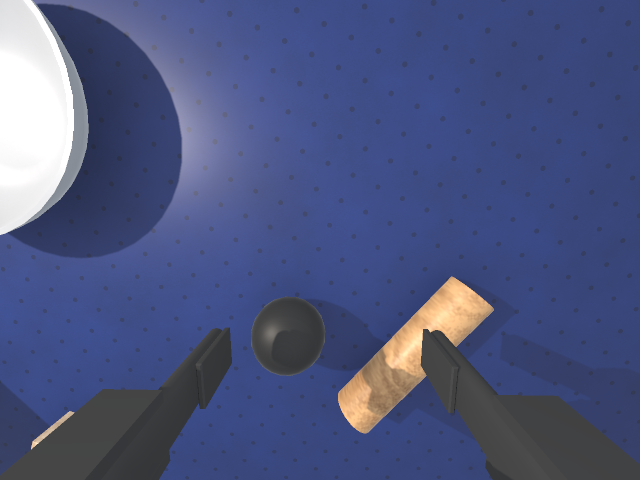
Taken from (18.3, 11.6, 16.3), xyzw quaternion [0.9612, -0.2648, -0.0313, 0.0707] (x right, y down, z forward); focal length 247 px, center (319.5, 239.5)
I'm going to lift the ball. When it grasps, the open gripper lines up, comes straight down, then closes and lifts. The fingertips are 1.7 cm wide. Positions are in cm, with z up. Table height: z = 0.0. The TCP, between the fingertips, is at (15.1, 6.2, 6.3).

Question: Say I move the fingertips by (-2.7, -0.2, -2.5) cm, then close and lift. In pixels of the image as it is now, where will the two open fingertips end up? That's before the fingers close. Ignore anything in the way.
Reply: (209, 344) and (360, 345)

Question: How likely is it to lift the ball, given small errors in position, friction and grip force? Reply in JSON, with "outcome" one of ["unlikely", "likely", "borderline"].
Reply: {"outcome": "unlikely"}
